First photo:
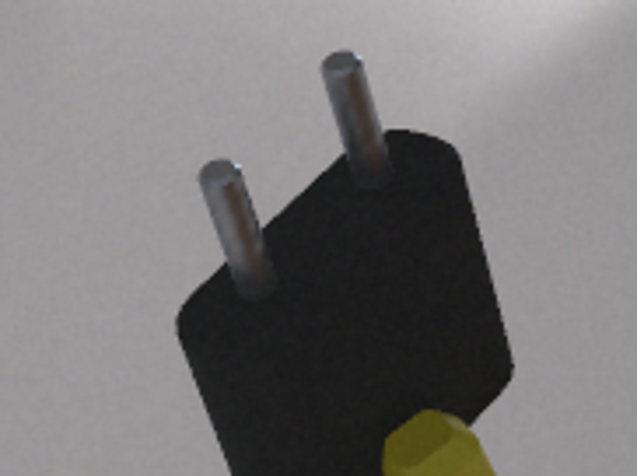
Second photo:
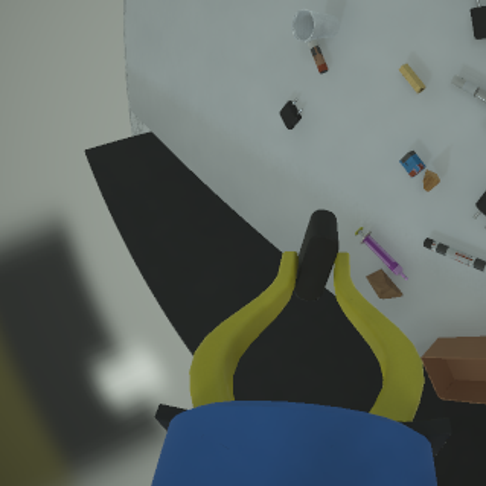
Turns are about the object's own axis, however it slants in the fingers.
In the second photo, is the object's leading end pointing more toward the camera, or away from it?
away

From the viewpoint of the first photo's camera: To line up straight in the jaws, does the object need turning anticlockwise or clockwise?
clockwise
